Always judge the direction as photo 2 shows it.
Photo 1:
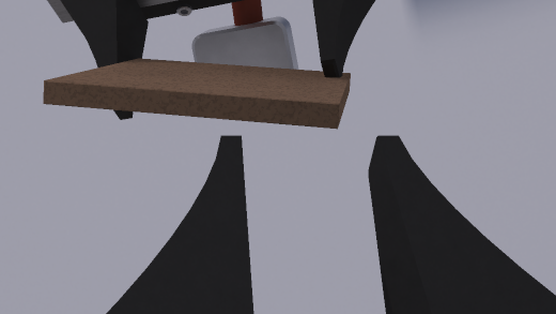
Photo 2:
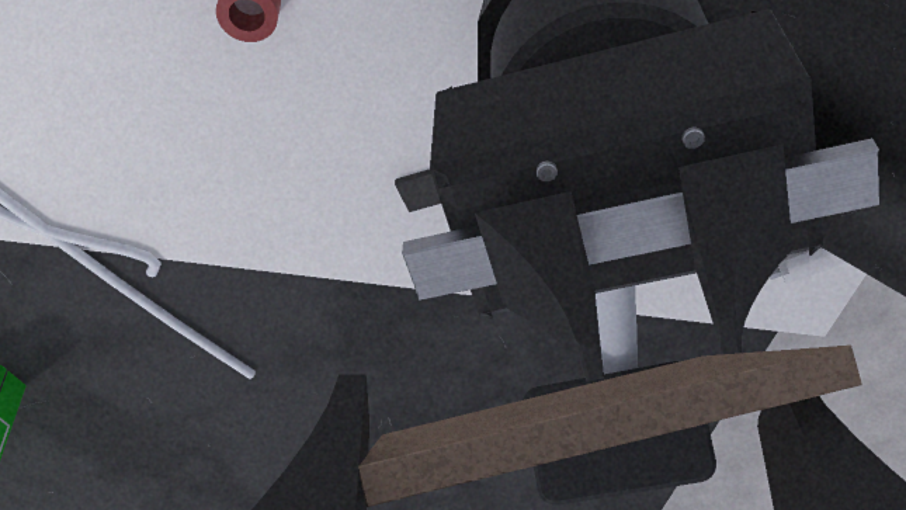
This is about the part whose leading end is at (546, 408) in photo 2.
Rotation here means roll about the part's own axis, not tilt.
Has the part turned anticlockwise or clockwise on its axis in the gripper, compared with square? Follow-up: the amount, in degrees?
14° anticlockwise
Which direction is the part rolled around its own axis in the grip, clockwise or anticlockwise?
anticlockwise
